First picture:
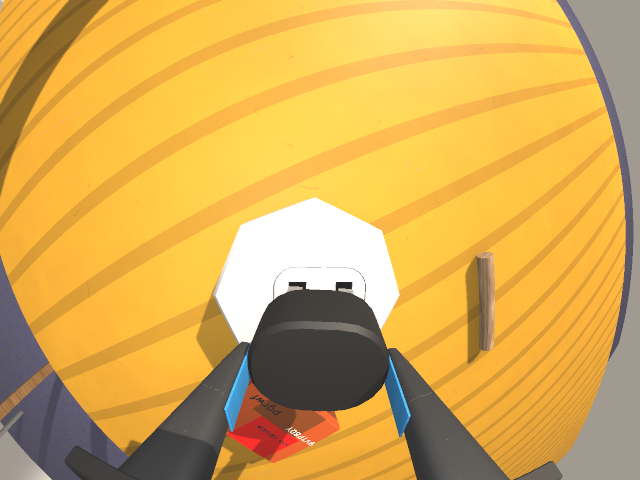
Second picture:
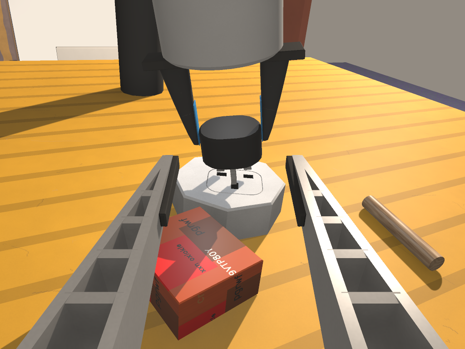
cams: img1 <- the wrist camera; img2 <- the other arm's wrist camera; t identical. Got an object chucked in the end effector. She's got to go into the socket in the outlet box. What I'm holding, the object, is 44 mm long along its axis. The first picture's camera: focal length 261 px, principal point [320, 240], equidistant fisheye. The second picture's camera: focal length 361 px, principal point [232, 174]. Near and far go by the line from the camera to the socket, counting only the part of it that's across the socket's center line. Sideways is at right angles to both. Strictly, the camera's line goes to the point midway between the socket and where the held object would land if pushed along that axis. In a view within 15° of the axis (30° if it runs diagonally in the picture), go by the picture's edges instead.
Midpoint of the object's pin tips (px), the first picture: [319, 310]
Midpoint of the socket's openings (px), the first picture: [319, 307]
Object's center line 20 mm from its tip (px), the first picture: [318, 334]
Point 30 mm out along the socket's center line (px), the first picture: [332, 336]
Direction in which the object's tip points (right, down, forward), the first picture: [0.01, -0.23, 0.97]
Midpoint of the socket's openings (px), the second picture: [234, 180]
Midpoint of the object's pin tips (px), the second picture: [234, 176]
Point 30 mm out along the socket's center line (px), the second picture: [238, 146]
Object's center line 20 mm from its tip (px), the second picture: [232, 154]
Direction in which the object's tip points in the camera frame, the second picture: [0.08, 0.82, 0.57]
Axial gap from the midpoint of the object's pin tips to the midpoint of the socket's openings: 4.1 mm
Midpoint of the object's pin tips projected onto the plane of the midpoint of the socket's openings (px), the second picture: [233, 180]
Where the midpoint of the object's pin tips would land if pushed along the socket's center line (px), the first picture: [317, 306]

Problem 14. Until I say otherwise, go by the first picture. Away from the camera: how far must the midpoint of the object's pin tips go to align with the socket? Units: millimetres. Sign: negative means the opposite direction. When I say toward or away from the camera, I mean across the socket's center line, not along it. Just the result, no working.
+0.5

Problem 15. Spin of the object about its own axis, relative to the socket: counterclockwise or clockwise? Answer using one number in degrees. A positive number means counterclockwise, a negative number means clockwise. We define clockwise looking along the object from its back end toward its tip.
+1

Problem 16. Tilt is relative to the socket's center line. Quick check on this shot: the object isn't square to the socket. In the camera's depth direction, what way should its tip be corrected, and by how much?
Away from the camera, 2°

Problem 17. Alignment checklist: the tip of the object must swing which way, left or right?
left
